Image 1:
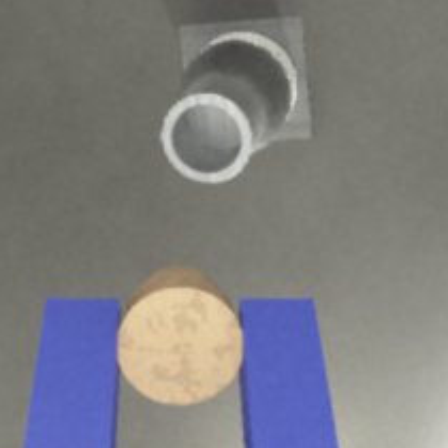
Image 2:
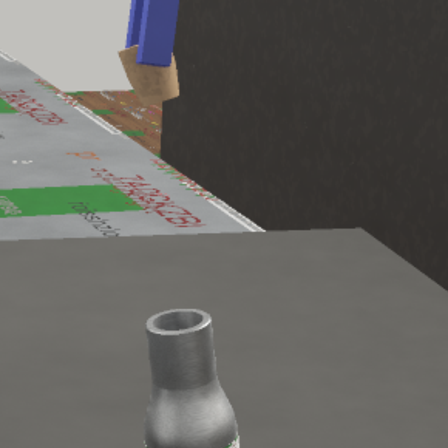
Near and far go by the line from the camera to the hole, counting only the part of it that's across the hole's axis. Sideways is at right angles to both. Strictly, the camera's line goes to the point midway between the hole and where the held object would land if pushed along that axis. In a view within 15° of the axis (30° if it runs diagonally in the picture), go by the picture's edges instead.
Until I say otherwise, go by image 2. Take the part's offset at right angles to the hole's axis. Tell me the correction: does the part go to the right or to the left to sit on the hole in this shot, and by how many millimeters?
To the left, 3.1 millimeters
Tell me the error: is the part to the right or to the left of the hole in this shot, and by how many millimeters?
To the right, 3.1 millimeters
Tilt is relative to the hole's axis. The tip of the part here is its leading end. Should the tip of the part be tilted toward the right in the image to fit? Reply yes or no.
no
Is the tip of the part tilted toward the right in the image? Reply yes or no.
yes
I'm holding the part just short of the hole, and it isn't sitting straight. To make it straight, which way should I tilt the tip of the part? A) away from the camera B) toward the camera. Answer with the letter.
A
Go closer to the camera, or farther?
Closer.
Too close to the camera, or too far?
Too far.
